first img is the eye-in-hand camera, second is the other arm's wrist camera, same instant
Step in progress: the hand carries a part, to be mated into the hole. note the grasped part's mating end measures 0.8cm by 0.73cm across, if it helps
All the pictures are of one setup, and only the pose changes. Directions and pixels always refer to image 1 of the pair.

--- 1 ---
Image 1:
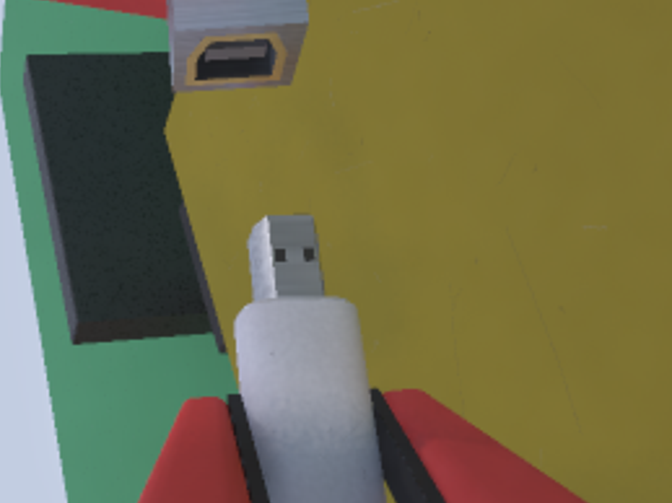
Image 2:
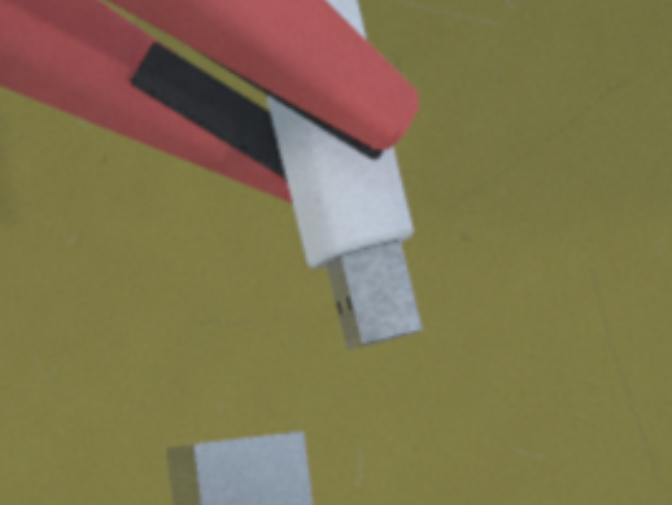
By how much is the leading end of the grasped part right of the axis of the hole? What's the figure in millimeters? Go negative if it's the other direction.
3.6
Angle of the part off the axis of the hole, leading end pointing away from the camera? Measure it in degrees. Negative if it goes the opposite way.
7
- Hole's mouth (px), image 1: x=236, y=59

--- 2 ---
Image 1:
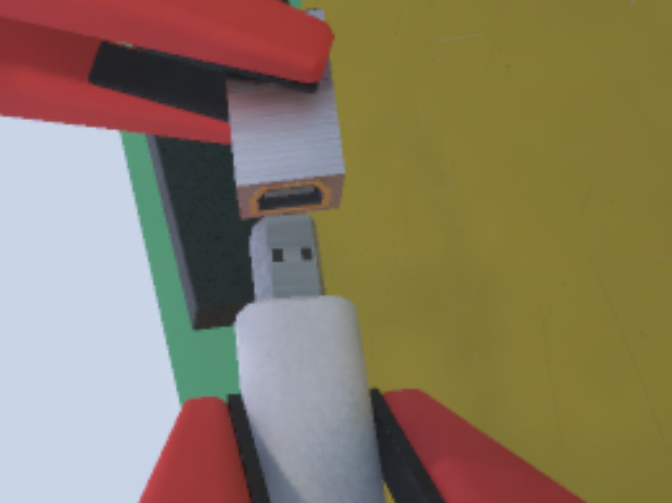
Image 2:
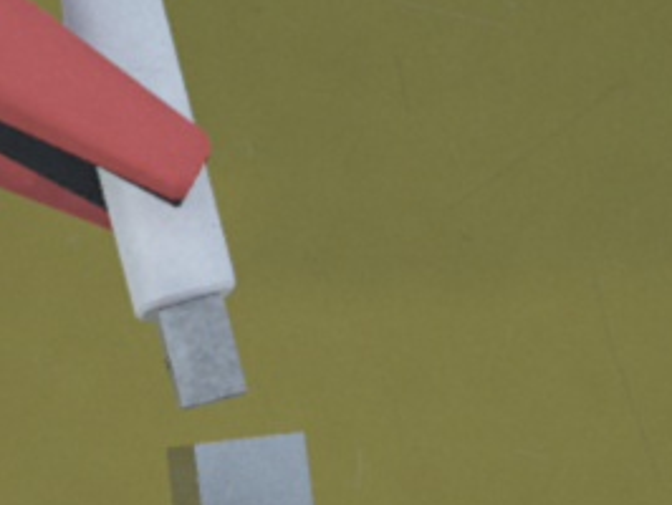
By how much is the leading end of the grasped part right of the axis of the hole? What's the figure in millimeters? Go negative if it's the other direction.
-1.2
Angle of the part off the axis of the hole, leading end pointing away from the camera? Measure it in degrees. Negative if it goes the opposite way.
8
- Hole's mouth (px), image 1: x=289, y=197

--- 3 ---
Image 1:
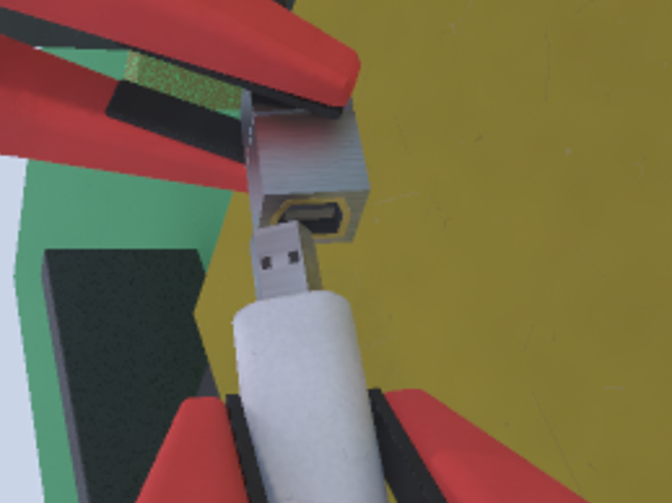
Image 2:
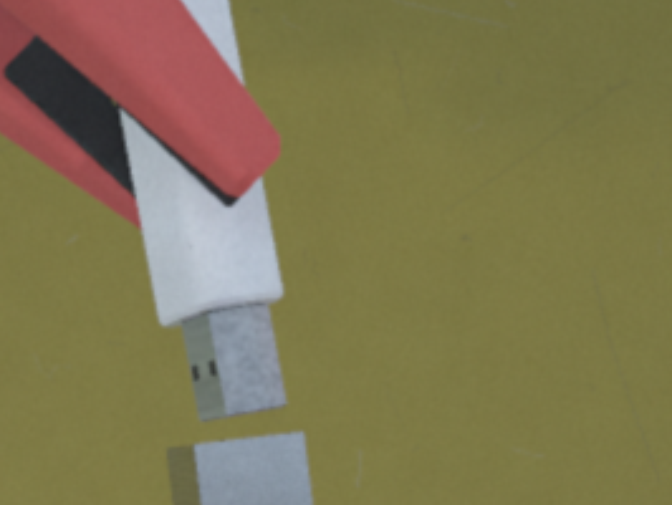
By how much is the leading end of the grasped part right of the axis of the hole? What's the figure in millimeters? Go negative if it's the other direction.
-4.2
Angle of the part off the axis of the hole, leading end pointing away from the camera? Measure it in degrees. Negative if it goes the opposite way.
4
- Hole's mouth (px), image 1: x=310, y=219
